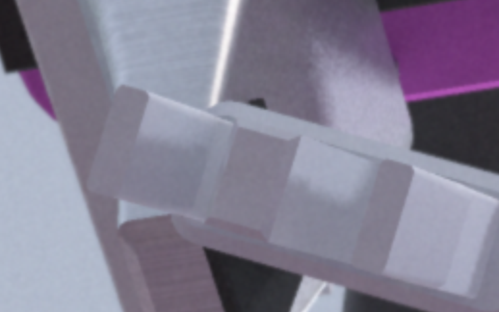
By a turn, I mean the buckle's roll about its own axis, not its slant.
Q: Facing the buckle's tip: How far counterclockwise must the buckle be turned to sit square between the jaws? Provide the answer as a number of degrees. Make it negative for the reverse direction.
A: +24

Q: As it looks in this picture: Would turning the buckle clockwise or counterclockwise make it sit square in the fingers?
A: counterclockwise
